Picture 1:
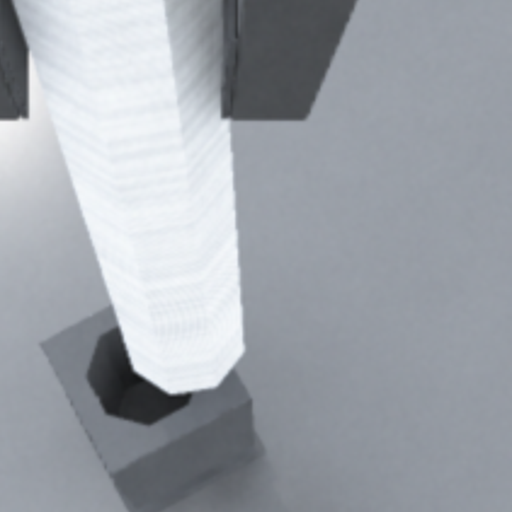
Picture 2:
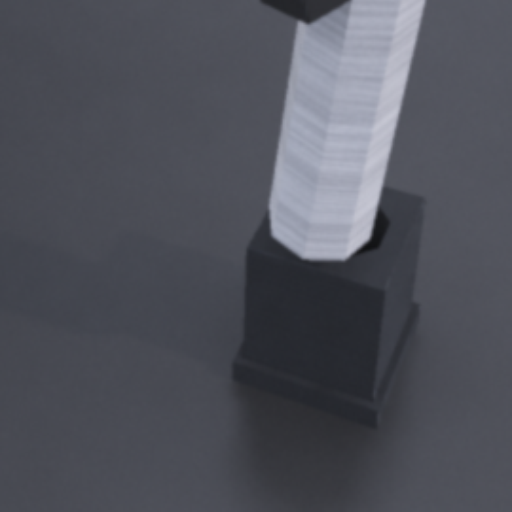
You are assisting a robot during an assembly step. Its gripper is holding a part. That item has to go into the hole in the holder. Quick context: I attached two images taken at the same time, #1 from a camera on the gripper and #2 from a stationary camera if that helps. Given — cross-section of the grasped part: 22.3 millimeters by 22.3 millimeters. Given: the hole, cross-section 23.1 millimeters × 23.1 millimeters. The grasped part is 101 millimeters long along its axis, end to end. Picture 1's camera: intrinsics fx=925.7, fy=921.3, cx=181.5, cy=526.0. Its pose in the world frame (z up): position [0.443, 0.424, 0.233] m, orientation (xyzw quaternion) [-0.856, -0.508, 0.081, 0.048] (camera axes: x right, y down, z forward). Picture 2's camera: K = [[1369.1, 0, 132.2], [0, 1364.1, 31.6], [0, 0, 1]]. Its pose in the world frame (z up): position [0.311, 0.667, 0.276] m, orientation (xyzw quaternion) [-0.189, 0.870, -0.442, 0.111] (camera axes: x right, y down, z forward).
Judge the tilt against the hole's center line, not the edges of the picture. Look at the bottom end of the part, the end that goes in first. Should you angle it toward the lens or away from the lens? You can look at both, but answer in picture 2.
toward

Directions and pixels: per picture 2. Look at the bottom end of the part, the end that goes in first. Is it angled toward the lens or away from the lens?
away

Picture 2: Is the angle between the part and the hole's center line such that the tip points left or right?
Left

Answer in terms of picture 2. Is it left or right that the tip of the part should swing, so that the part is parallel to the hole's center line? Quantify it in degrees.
Right, 4.6°

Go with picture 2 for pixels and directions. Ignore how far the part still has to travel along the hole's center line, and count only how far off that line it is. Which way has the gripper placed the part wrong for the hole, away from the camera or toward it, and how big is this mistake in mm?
Toward the camera, 9 mm.

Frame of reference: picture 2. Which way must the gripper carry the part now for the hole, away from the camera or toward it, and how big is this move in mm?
Away from the camera, 9 mm.

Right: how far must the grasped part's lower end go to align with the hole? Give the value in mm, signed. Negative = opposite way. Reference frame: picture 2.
4
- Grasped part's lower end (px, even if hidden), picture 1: x=186, y=342
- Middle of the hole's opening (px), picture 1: x=143, y=369
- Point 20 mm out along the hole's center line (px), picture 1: x=130, y=335
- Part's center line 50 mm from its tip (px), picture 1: x=157, y=192
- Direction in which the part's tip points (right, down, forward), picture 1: [0.09, 0.27, 0.96]
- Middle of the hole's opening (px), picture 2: x=338, y=221
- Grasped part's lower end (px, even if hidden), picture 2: x=318, y=224
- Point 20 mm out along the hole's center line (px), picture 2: x=343, y=158
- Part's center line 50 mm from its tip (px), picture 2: x=349, y=65
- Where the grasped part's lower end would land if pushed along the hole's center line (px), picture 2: x=316, y=246
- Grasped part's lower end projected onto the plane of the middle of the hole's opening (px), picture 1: x=189, y=354
